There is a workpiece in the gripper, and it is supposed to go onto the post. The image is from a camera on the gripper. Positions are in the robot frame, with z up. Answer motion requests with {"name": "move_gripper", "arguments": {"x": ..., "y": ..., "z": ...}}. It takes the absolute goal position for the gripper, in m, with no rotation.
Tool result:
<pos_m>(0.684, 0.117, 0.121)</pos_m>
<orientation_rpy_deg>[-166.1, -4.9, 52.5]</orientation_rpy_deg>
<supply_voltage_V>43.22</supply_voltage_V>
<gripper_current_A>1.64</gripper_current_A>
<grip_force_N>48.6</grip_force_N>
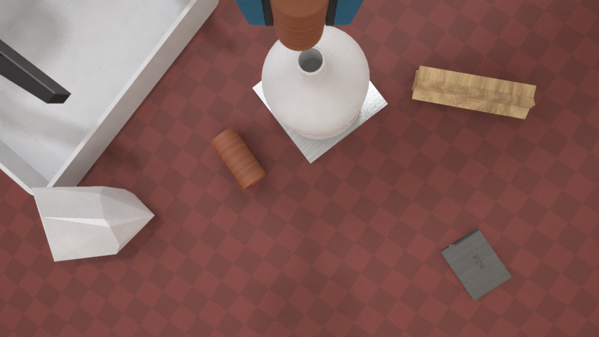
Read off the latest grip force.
48.6 N
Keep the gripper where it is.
{"name": "move_gripper", "arguments": {"x": 0.684, "y": 0.117, "z": 0.121}}
